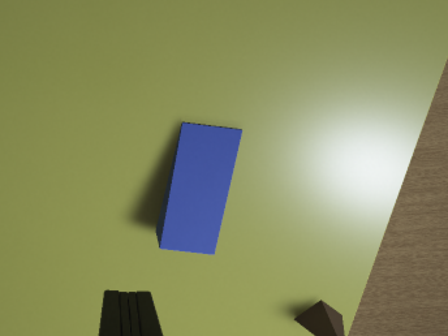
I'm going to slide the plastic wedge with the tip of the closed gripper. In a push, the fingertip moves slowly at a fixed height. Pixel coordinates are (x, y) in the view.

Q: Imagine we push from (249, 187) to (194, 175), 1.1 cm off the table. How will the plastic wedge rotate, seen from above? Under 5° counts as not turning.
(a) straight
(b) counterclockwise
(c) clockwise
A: b
